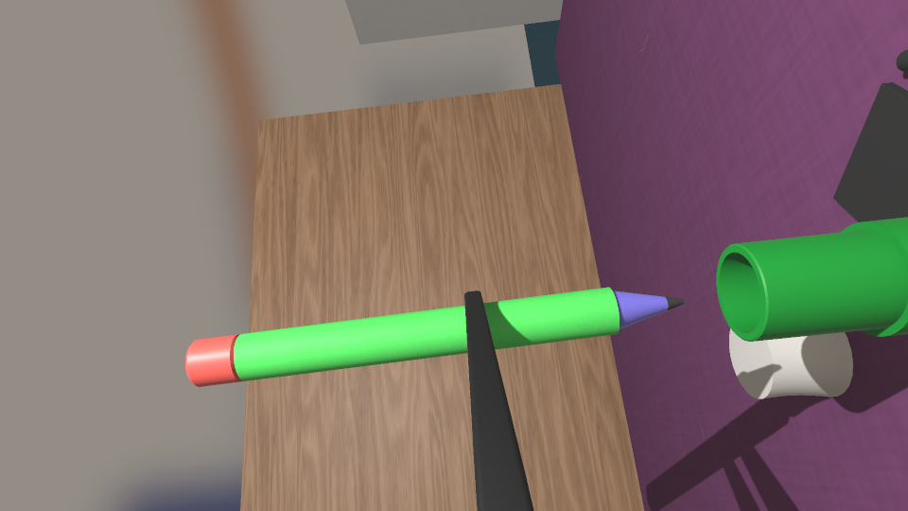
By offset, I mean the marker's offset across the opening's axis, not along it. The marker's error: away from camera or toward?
Away from the camera.

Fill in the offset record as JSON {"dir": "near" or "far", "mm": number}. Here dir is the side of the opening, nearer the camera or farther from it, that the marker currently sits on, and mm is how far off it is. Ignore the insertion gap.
{"dir": "far", "mm": 8.2}

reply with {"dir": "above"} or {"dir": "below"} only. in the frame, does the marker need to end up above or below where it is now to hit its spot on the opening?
{"dir": "above"}

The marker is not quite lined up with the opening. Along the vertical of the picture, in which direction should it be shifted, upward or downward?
Upward

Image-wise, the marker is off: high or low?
Low
